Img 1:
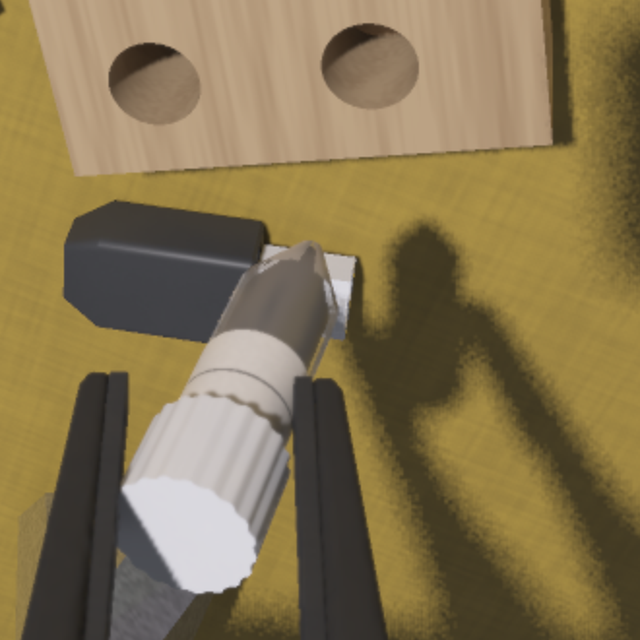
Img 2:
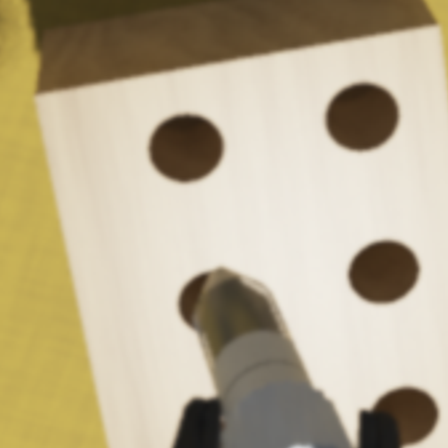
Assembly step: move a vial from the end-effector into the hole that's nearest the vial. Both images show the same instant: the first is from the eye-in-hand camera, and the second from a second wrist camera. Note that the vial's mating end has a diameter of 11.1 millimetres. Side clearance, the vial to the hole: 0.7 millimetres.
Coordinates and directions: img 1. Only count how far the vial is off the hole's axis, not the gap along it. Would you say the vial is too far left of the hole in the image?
Yes
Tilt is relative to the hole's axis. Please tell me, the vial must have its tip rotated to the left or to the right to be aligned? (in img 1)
To the left.
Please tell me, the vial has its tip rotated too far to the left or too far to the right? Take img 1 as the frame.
Too far to the right.
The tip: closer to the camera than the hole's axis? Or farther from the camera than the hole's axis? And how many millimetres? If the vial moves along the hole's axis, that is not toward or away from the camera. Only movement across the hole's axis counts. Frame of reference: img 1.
farther, 1.2 mm
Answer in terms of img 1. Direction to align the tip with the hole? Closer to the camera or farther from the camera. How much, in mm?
closer, 1.2 mm
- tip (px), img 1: [310, 250]
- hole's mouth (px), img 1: [369, 67]
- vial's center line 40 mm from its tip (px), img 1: [201, 492]
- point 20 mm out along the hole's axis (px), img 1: [354, 149]
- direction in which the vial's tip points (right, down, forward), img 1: [0.32, -0.55, 0.77]
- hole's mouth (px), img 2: [186, 148]
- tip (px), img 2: [220, 274]
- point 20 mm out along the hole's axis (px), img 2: [192, 208]
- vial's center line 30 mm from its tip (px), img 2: [272, 409]
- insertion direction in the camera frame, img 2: [-0.09, -0.29, 0.95]
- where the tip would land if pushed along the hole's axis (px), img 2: [204, 143]
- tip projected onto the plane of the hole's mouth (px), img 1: [347, 71]
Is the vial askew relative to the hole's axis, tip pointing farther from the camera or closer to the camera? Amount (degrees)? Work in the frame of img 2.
closer, 1°
